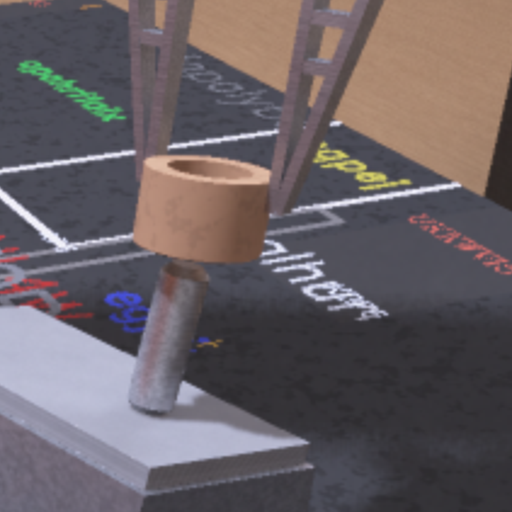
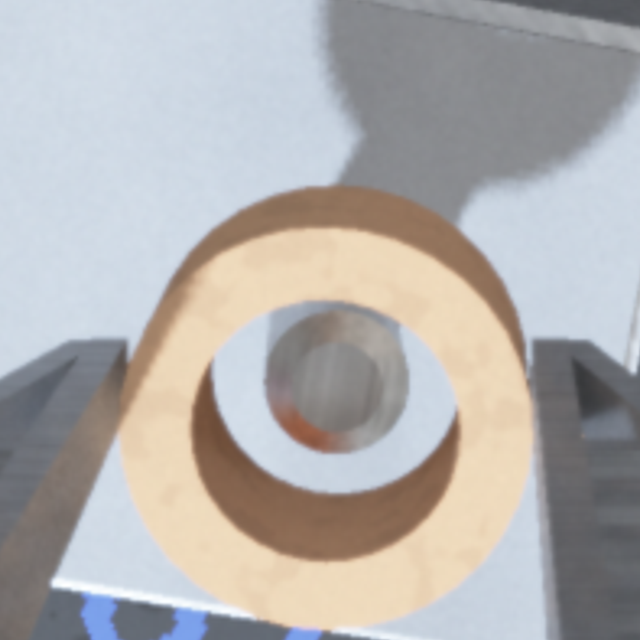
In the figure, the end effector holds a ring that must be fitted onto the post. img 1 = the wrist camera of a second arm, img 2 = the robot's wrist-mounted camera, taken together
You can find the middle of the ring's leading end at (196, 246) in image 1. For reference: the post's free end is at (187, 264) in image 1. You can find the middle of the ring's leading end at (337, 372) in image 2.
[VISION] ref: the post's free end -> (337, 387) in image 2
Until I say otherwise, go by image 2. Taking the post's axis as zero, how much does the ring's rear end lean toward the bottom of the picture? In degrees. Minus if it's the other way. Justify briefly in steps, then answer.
Leading end at (337, 372)
10 mm back along its center line: (330, 409)
If it were straight, that would be at (339, 398)
The difference has a component of 10.5 px toward the bottom of the picture
At about 14.8 px/mm, that's 10.5 / 14.8 = 0.7 mm
Its rear end leans asin(0.7 / 10) = 4° that way, so its leading end points toward the top of the picture
Answer: 4
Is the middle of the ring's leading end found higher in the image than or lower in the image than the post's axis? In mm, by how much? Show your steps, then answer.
Leading end at (337, 372), post at (337, 387)
Gap along the axis ≈ 3.7 mm
Pushed straight on, it lands at (336, 363)
Its miss has a component of 23.9 px toward the top of the picture
Scale that way ≈ 13.8 px/mm
Offset = 23.9 / 13.8 = 1.7 mm
Answer: higher, 1.7 mm
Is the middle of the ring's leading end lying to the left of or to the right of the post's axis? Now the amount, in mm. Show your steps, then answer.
Leading end at (337, 372), post at (337, 387)
Gap along the axis ≈ 3.7 mm
Pushed straight on, it lands at (336, 363)
Its miss has a component of 0.4 px to the left
Scale that way ≈ 13.96 px/mm
Offset = 0.4 / 13.96 = 0.0 mm
Answer: 0.0 mm
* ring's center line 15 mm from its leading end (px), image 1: (209, 173)
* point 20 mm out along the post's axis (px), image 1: (213, 167)
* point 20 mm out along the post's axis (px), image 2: (341, 443)
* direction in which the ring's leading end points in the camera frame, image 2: [0.00, -0.23, 0.97]
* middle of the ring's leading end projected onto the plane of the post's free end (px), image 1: (191, 263)
